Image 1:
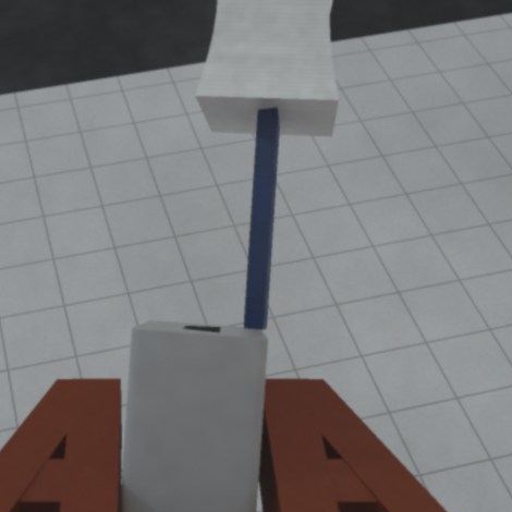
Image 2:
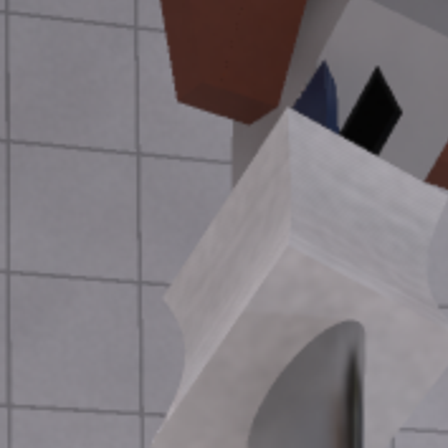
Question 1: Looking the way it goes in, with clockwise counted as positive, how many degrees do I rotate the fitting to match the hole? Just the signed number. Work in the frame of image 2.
-5
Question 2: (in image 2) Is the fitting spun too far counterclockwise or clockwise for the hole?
Clockwise
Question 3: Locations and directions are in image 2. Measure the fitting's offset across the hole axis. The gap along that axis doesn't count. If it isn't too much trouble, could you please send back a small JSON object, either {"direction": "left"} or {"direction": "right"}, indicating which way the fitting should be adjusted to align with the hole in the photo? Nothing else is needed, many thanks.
{"direction": "right"}
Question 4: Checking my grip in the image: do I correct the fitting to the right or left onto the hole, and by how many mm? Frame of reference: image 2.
Right, 2.8 mm
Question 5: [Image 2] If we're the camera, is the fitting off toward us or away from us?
toward us
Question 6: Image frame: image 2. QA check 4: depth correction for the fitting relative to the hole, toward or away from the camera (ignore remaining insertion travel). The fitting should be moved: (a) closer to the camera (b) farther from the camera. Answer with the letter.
b
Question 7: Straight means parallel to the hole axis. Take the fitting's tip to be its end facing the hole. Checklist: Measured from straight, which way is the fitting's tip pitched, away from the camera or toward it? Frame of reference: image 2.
The tip is pitched 2° toward the camera.
